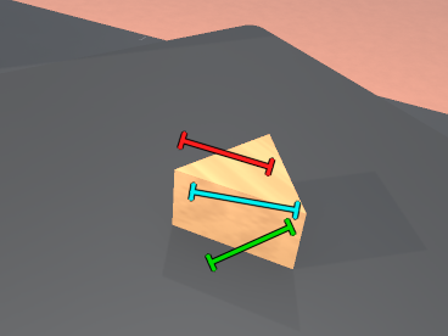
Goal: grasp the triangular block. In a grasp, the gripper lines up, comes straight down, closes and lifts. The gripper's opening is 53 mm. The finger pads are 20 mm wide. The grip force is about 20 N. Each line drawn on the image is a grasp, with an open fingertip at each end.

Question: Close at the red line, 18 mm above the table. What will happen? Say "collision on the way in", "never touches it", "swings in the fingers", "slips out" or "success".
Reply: collision on the way in
